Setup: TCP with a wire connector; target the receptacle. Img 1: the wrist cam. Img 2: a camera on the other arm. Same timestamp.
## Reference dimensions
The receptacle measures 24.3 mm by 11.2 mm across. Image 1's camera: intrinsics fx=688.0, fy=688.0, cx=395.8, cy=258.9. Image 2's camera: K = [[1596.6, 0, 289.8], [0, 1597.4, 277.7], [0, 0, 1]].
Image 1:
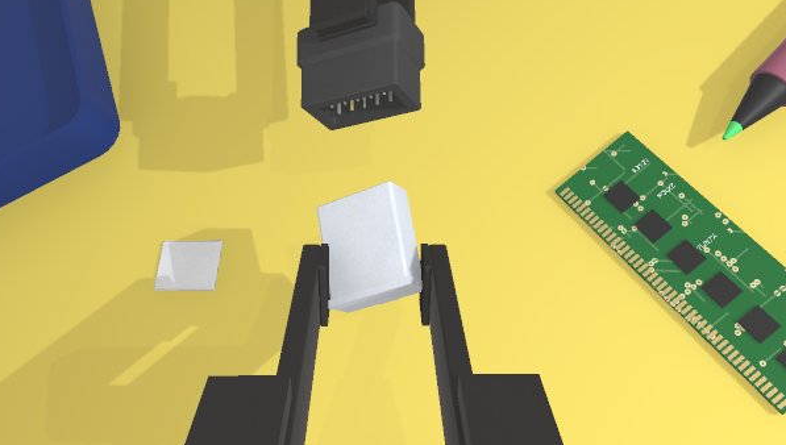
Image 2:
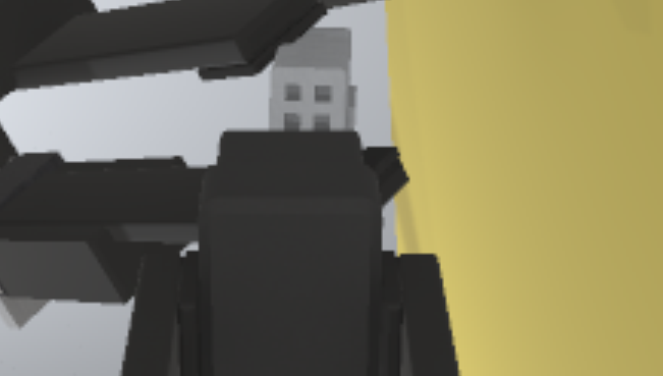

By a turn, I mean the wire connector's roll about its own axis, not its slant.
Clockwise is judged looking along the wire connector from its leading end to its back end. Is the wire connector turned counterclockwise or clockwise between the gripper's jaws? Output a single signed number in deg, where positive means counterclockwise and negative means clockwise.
-28
